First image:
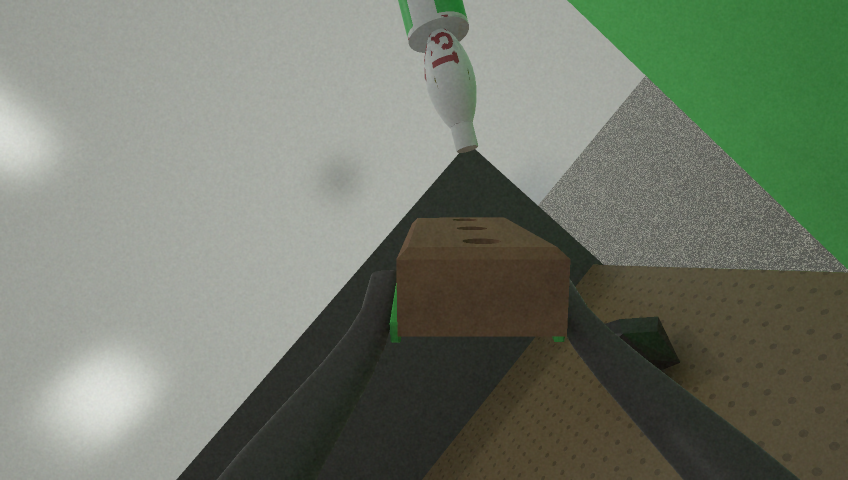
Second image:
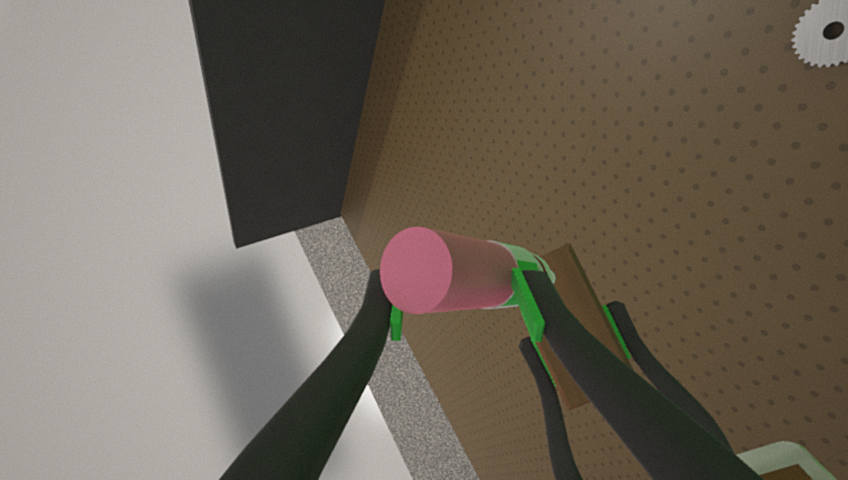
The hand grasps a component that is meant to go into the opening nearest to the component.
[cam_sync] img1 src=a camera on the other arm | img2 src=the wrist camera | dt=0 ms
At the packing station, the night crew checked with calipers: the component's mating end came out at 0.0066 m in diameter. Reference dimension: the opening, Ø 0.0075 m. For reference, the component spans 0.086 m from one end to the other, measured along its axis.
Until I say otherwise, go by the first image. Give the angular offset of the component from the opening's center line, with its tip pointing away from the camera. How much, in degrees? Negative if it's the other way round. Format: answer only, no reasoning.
-11
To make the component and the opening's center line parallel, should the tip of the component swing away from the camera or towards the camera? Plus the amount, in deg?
11° away
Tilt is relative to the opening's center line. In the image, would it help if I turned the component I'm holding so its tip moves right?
No
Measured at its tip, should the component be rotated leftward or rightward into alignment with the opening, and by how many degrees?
Leftward, 14°
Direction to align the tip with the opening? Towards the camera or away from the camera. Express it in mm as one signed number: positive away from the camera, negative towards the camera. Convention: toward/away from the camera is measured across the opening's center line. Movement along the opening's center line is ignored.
-1.3
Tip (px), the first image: [467, 149]
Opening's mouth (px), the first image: [465, 219]
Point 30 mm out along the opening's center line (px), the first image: [466, 113]
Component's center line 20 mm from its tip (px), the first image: [450, 83]
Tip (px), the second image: [546, 278]
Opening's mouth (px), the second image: [546, 277]
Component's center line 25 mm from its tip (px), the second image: [522, 276]
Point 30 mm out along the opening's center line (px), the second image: [546, 284]
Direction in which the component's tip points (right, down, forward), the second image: [0.53, 0.08, 0.84]
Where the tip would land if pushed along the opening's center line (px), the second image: [546, 274]
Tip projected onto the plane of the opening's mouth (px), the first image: [466, 219]
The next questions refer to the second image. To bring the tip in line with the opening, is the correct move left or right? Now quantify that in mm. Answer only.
0.0 mm
